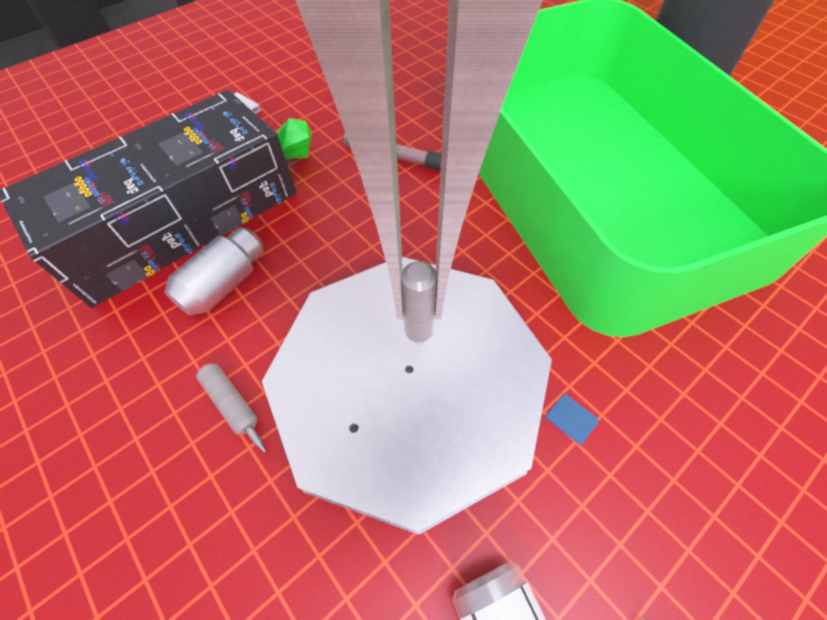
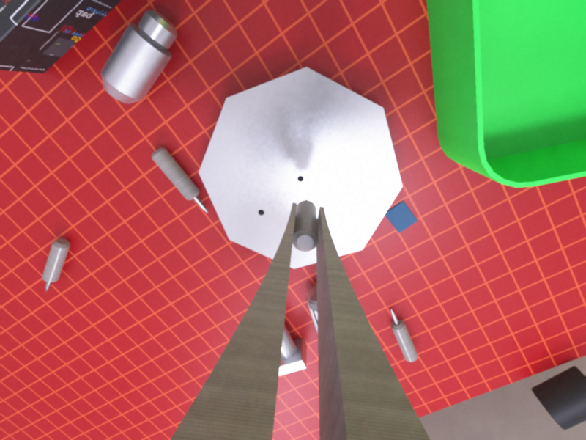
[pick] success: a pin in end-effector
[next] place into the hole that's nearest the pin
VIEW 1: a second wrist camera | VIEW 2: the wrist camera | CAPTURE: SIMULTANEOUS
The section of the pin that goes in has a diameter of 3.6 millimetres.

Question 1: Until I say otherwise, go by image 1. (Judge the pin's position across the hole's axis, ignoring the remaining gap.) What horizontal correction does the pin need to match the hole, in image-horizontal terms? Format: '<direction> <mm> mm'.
left 4.8 mm
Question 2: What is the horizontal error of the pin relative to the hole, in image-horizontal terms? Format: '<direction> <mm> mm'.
right 4.8 mm
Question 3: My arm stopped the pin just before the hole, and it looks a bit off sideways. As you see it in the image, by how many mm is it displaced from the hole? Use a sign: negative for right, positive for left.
-4.8 mm
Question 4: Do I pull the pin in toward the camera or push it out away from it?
Push it out away from the camera, 4.3 mm.
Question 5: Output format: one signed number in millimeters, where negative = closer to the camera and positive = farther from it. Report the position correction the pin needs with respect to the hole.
4.3
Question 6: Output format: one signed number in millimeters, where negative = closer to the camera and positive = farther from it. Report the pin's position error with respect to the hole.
-4.3
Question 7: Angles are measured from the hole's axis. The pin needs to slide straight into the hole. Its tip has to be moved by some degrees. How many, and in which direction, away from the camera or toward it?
1.9 degrees, toward the camera.
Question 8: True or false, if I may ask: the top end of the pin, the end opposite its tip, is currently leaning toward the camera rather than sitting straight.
True
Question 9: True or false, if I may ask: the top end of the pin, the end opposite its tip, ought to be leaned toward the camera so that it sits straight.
False
